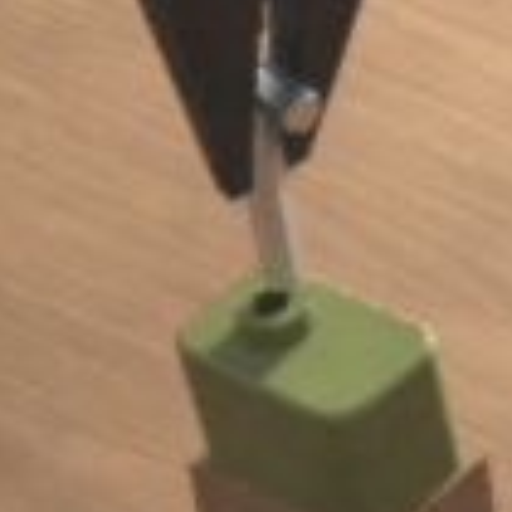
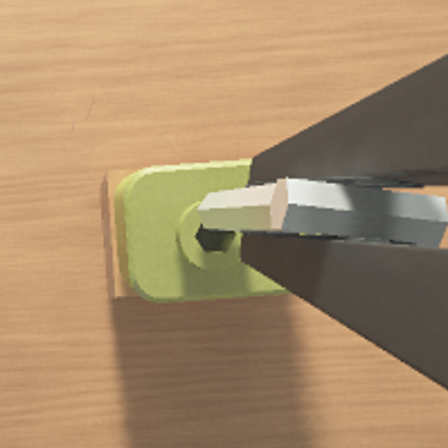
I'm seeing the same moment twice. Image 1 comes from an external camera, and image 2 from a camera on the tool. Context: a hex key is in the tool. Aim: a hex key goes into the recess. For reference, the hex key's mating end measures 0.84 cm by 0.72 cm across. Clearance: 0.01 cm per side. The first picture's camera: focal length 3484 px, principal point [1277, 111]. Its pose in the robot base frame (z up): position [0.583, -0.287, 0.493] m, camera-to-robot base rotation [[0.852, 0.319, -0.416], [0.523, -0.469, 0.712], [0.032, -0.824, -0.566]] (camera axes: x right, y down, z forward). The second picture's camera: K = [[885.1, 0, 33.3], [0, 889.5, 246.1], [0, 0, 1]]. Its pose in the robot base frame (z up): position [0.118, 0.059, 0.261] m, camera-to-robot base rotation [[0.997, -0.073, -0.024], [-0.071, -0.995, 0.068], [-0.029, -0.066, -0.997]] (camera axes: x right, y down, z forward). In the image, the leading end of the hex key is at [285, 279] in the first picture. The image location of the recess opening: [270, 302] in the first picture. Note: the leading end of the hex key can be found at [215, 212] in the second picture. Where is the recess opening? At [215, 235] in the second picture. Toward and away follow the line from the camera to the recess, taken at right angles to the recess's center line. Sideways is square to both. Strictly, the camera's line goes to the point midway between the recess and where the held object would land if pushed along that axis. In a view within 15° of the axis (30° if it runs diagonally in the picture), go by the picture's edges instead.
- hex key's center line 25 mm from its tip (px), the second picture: [250, 210]

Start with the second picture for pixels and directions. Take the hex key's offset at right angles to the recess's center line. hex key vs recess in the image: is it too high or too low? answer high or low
high

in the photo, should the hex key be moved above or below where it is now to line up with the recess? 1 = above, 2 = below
2

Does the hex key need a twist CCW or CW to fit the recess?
It needs an 11° twist CCW.
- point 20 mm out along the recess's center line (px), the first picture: [248, 224]
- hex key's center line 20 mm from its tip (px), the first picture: [269, 202]
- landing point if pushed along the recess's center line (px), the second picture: [214, 212]
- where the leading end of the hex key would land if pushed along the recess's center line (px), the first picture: [287, 287]

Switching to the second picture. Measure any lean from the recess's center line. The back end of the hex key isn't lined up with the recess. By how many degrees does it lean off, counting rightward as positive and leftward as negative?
+4°
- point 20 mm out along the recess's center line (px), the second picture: [235, 238]
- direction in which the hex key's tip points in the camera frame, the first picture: [-0.03, 0.75, 0.66]

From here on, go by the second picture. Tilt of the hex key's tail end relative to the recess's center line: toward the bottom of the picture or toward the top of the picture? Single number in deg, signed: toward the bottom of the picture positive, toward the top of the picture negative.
-1
